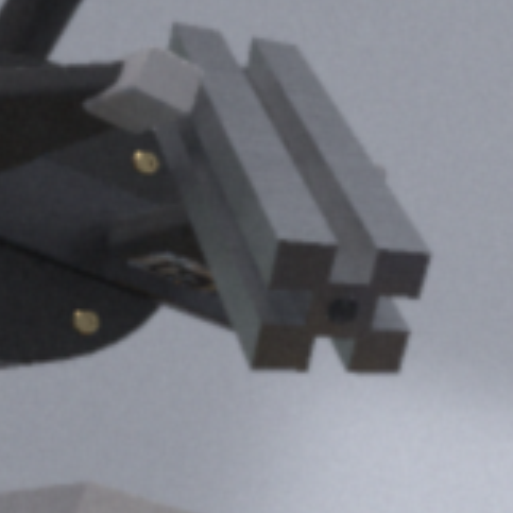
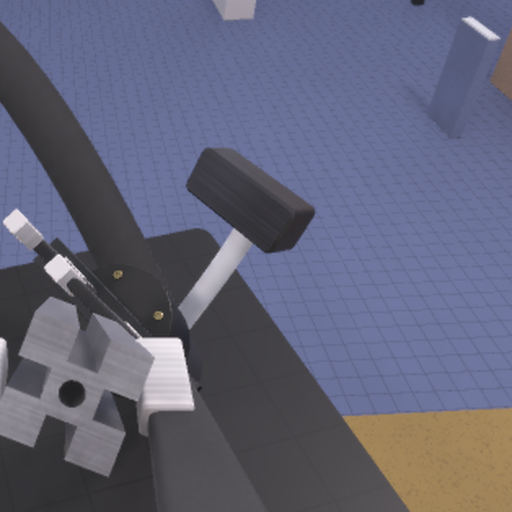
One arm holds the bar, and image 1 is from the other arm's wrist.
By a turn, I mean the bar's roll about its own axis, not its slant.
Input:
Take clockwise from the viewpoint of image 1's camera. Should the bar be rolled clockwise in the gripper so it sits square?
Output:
Yes
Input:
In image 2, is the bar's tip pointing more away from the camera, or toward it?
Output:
Away
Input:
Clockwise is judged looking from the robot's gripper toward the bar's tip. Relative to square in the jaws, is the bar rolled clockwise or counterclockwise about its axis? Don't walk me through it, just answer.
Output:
Clockwise
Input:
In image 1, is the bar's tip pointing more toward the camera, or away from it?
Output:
Toward
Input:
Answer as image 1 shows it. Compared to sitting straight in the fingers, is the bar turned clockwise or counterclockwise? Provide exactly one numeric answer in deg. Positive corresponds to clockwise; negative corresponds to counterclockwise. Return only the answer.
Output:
-21
